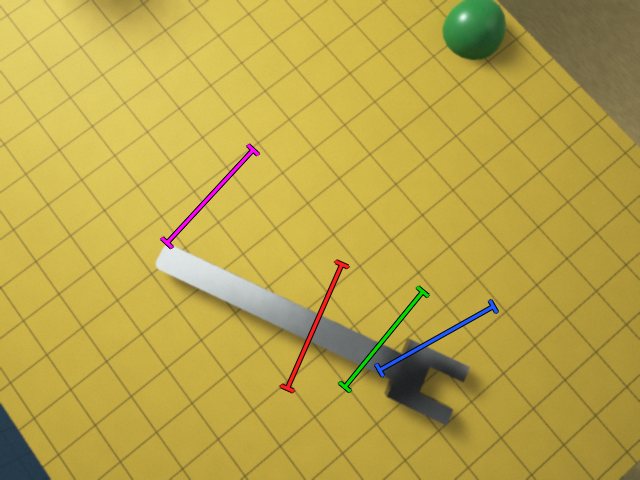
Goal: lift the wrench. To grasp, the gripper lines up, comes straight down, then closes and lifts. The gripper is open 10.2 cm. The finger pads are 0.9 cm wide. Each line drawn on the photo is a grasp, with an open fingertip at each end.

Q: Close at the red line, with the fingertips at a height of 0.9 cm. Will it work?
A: Yes
